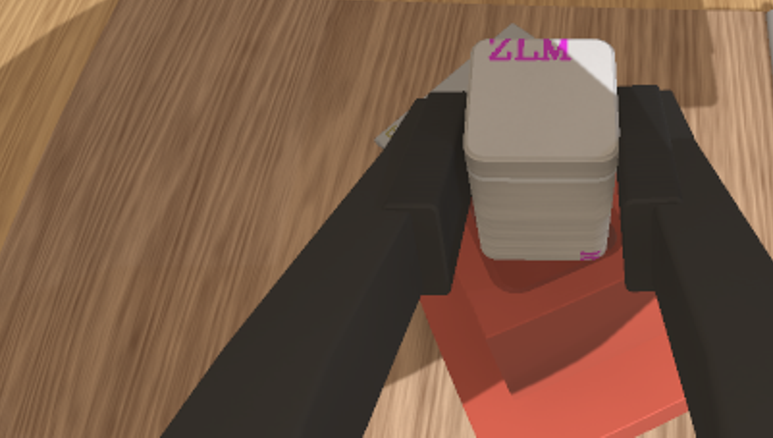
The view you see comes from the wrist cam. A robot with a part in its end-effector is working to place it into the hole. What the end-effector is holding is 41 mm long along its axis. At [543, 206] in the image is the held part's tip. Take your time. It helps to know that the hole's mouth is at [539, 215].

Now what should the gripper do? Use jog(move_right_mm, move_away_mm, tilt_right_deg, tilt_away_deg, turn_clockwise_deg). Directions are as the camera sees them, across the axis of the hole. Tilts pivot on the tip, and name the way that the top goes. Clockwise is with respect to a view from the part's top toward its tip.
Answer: jog(-1.2, 1.7, -4, 1, -24)
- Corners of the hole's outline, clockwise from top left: [460, 189], [570, 145], [623, 240], [506, 291]
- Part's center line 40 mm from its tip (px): [542, 99]
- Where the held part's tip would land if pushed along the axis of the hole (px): [546, 221]
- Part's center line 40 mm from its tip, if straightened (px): [527, 99]
